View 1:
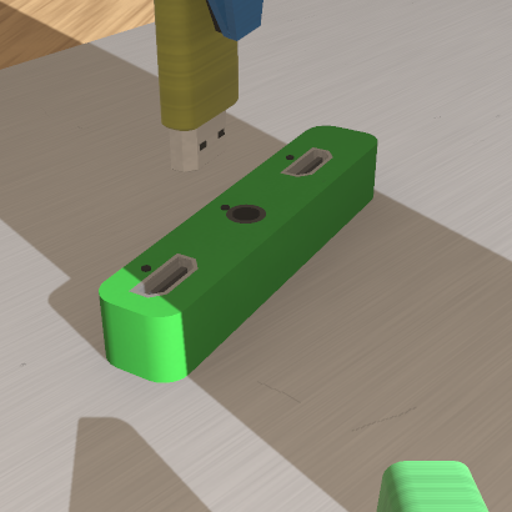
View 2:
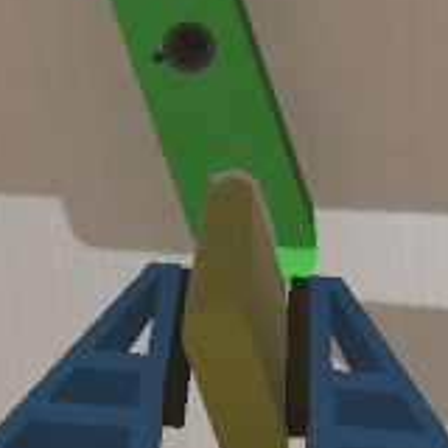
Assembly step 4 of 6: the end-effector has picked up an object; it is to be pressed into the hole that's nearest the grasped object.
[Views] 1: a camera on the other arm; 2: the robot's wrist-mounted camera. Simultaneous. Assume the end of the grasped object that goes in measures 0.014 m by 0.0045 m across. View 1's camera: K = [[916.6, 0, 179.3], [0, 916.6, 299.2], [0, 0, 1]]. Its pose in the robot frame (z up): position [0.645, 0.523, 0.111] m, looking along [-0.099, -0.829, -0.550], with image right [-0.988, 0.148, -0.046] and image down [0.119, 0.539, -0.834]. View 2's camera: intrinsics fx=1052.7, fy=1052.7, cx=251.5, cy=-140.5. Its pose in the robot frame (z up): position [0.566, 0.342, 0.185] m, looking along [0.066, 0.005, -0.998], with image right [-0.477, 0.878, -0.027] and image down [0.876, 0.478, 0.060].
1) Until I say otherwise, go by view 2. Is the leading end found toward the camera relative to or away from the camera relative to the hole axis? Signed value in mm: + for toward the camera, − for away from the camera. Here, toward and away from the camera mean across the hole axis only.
9
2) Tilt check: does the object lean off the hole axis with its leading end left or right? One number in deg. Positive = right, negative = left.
0
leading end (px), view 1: (202, 158)
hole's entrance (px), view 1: (168, 276)
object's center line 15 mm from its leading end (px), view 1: (199, 80)
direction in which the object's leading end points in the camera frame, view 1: [0.05, 0.83, 0.55]
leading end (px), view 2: (247, 217)
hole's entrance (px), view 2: (247, 215)
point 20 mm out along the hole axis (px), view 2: (242, 269)
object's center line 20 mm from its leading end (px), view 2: (243, 282)
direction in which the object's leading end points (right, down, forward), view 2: [0.02, -0.06, 1.00]
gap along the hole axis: 23 mm
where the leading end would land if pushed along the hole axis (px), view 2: (251, 162)
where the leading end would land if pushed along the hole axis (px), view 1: (206, 262)
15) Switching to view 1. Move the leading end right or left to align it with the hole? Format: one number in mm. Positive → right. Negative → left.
-8
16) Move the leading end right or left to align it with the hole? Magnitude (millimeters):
left, 8 mm
